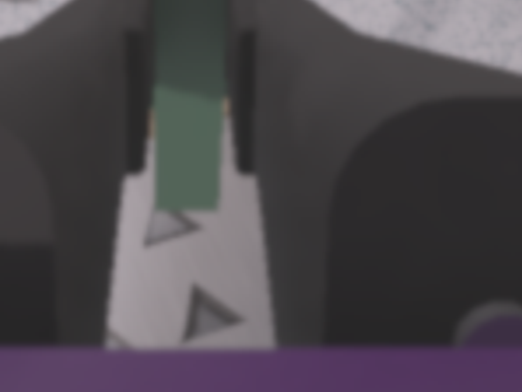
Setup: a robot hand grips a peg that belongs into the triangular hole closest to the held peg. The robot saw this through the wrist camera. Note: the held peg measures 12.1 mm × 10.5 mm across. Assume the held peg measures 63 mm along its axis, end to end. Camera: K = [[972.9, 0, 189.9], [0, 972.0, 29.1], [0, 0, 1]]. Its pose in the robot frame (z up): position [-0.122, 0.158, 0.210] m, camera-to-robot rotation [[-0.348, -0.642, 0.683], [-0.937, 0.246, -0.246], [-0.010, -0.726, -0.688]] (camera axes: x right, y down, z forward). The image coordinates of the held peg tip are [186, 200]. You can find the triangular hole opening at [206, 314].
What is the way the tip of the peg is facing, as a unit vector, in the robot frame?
[-0.02, 0.04, -1.00]
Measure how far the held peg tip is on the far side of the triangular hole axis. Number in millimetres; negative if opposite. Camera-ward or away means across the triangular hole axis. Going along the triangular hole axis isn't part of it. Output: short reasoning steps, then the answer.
Tip at [186, 200], triangular hole at [206, 314]
Gap along the axis ≈ 32.5 mm
Pushed straight in, it lands at [188, 291]
Its miss has a component of 23.5 px away from the camera
Scale that way ≈ 4.19 px/mm
Offset = 23.5 / 4.19 = 5.6 mm
So: 5.6
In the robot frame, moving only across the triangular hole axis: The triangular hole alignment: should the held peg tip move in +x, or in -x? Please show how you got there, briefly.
Move right ≈ 3.8 mm, along [-0.35, -0.94, 0.00]
Move away from the camera ≈ -5.6 mm, along [0.94, -0.35, 0.00]
x: 3.8 × -0.35 + -5.6 × 0.94 = -6.6 mm
So: -x
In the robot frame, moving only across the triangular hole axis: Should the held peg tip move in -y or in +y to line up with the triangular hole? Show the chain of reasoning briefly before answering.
Move right ≈ 3.8 mm, along [-0.35, -0.94, 0.00]
Move away from the camera ≈ -5.6 mm, along [0.94, -0.35, 0.00]
y: 3.8 × -0.94 + -5.6 × -0.35 = -1.6 mm
So: -y
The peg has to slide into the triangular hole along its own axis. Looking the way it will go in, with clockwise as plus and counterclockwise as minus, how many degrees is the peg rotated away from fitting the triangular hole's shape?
+20°
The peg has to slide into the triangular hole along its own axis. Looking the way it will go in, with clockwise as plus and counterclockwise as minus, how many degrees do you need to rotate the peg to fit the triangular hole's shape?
-20°
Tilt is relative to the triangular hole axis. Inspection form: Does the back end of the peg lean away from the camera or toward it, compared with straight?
The back end leans 2° away from the camera.
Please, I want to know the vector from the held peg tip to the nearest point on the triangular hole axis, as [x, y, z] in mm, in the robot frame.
[-6.6, -1.6, 0.0]
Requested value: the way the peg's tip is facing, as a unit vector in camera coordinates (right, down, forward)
[-0.01, 0.75, 0.66]
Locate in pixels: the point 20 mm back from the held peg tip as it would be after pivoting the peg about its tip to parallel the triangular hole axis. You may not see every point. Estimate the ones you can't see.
[185, 132]
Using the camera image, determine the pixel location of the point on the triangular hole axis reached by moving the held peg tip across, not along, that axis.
[207, 224]
